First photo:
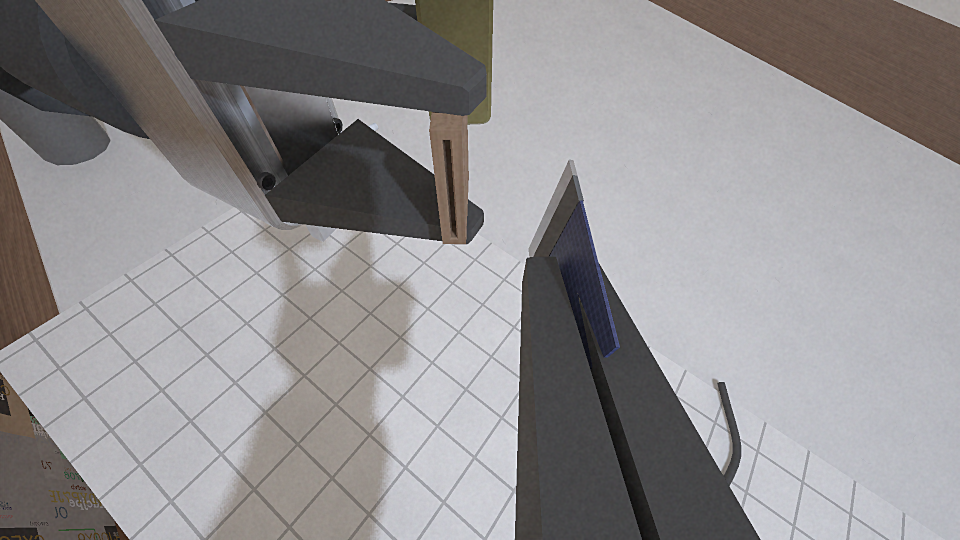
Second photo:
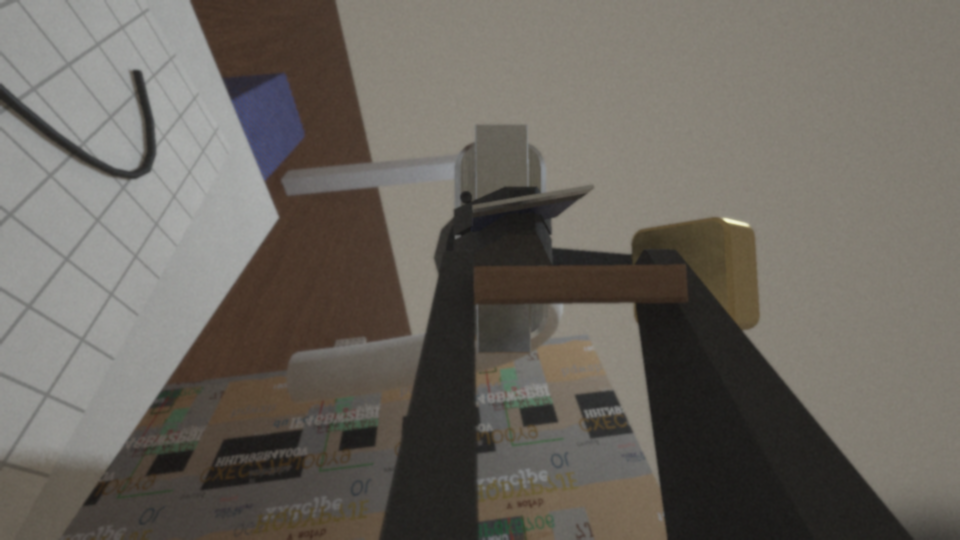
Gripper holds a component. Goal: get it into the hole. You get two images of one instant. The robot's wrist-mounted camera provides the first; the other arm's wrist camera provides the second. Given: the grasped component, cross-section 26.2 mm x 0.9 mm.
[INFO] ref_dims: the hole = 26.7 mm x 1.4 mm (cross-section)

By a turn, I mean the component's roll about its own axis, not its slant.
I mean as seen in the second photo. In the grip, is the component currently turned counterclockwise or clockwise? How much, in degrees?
Counterclockwise, 9.6°
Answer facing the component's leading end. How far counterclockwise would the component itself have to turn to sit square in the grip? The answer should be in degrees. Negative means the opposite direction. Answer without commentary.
-9.6
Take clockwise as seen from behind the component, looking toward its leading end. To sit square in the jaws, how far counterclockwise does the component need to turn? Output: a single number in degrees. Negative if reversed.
+9.6
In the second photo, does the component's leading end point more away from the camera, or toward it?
Toward
